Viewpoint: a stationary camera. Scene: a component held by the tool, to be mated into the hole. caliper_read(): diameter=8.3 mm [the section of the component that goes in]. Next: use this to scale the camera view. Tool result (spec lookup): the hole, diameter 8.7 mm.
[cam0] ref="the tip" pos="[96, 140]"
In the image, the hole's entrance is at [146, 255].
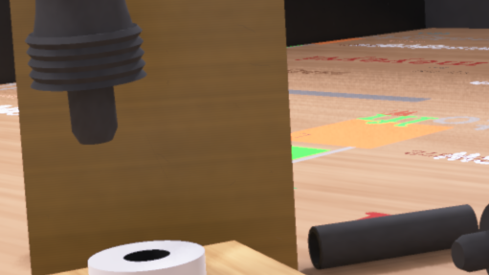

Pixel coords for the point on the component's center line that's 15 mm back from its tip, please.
[87, 61]

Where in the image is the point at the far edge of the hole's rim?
[146, 249]

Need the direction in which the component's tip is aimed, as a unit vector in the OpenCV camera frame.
[0.06, 0.98, 0.18]

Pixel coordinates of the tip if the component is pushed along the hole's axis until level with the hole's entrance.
[104, 255]

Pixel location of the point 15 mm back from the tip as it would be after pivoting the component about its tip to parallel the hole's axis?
[90, 60]

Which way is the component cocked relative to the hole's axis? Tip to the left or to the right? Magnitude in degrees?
right, 2°

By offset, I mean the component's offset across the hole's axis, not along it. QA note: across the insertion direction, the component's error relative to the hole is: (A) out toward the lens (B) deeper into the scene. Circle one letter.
B
